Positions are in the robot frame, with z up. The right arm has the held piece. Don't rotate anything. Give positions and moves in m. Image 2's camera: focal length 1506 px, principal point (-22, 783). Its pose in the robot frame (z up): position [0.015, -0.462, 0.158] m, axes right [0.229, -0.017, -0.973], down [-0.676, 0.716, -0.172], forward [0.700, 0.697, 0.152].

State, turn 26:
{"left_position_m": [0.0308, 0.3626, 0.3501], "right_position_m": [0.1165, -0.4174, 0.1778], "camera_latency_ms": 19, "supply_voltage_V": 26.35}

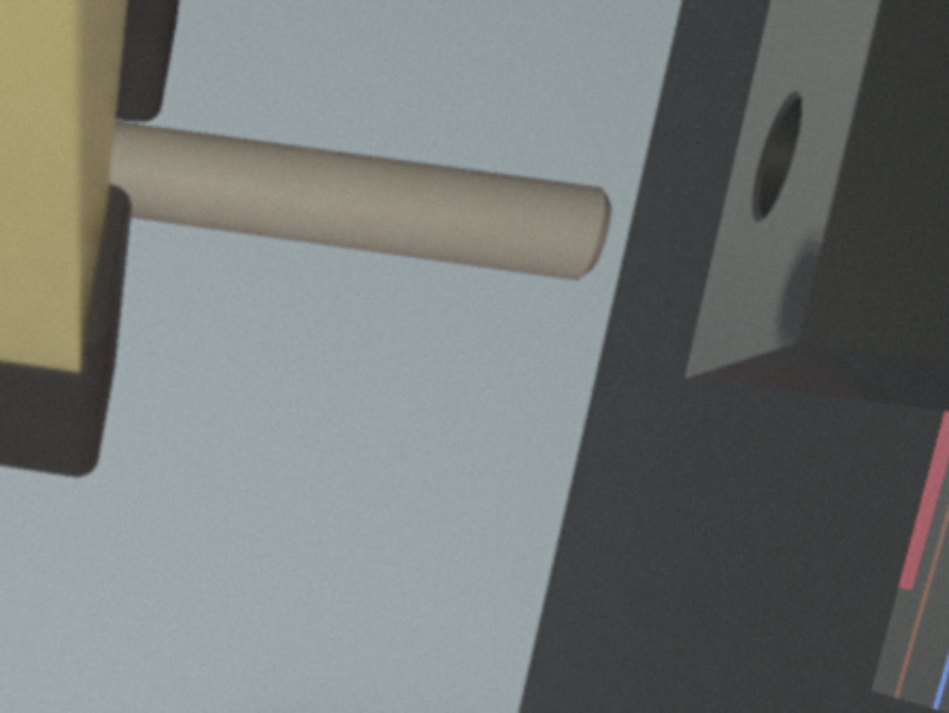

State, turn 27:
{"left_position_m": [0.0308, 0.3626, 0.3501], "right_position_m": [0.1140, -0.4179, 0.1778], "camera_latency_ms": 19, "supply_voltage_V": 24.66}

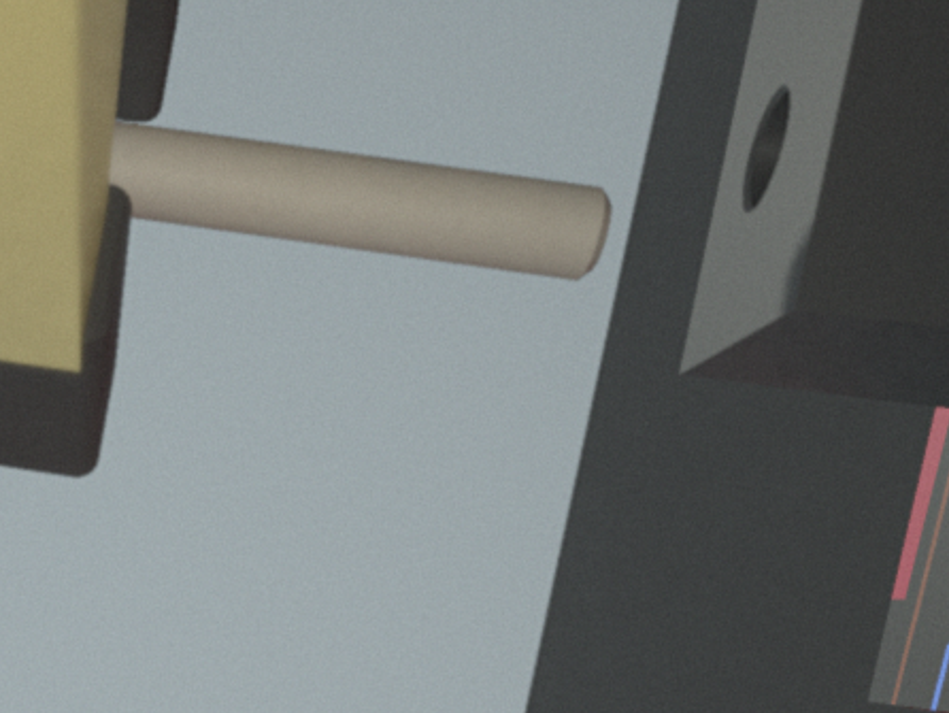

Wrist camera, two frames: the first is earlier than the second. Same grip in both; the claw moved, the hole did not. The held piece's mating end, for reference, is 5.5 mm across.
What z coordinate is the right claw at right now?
0.1778
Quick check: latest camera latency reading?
19 ms
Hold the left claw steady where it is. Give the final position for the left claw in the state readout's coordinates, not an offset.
[0.0308, 0.3626, 0.3501]
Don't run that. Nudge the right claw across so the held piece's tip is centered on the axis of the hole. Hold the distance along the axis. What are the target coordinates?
[0.1211, -0.4215, 0.1778]
